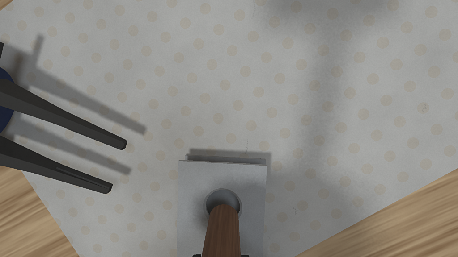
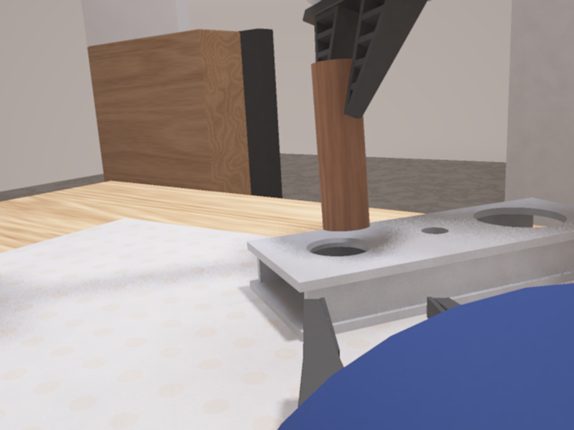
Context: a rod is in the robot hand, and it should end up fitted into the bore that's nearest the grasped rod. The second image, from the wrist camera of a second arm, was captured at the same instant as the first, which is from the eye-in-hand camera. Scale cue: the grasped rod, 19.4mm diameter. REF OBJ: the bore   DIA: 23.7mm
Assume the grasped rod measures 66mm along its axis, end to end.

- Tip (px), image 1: [223, 218]
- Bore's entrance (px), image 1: [222, 207]
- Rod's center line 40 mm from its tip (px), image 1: [221, 254]
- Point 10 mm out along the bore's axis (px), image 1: [220, 213]
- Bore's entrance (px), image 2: [339, 246]
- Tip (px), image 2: [346, 227]
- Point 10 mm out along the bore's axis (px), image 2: [338, 222]
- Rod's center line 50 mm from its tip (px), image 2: [338, 103]
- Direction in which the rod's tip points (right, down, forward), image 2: [0.08, 0.99, 0.14]
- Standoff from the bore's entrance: 7 mm
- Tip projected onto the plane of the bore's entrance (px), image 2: [346, 243]
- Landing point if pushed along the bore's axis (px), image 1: [225, 213]
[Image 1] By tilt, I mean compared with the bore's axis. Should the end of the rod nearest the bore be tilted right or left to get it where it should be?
right
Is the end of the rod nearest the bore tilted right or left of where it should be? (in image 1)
left
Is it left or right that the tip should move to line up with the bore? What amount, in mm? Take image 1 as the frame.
Left, 3 mm
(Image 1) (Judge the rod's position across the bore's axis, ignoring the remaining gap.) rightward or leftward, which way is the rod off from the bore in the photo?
rightward
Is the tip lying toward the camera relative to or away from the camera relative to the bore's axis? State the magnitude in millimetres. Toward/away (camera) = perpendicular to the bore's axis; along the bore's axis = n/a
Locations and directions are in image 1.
Away, 4 mm
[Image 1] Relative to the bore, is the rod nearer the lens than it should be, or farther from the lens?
Farther
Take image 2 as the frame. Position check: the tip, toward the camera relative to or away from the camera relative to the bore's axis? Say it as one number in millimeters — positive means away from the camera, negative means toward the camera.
4
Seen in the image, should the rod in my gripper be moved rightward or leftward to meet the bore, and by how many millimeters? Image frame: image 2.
Leftward, 3 mm
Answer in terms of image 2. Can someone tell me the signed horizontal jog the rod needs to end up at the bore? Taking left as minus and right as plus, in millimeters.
-3 mm
